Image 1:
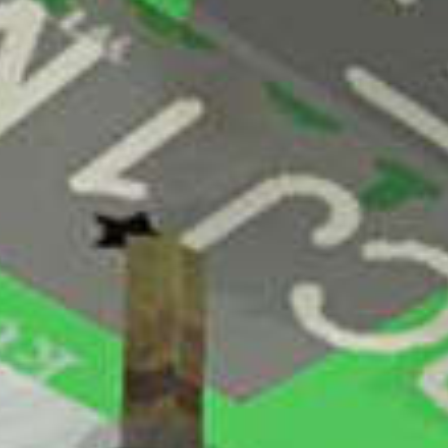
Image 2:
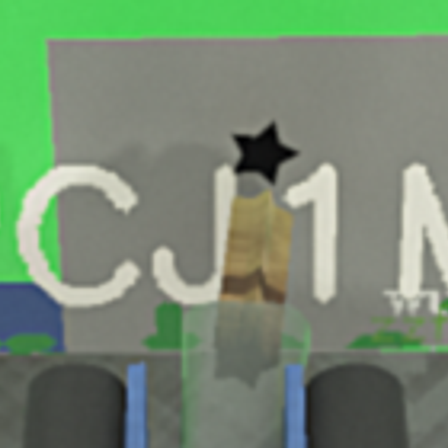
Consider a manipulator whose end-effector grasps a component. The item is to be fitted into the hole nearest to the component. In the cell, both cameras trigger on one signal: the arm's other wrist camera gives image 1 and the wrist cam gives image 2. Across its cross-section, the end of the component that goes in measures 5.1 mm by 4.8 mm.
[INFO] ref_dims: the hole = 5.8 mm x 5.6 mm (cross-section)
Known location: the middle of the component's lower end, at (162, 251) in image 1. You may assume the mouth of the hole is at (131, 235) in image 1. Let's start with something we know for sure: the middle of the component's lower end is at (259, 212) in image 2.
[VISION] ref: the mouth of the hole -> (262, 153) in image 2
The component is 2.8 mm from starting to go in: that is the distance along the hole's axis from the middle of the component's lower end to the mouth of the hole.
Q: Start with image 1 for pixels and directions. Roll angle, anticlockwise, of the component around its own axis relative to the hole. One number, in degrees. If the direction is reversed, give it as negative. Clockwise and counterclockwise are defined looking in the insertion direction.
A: +0.2
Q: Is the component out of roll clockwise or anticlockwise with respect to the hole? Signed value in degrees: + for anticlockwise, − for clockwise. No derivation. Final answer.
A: +0.2
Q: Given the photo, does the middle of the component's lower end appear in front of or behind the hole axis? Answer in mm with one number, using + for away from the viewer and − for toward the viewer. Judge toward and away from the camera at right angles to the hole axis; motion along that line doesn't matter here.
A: -3
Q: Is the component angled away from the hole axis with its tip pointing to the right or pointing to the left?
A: Left
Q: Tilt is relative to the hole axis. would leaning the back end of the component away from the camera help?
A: yes
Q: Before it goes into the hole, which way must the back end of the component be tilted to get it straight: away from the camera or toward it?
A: The back end must be tilted 4.3° away from the camera.
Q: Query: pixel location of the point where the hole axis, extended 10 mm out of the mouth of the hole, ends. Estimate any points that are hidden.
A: (102, 369)
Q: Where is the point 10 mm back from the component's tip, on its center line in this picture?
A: (159, 385)
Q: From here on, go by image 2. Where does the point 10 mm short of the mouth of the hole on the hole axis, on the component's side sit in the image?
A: (265, 215)
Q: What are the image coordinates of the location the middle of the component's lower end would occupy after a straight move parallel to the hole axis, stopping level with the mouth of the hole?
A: (259, 195)
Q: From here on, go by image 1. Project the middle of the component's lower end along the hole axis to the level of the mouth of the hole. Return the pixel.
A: (170, 214)
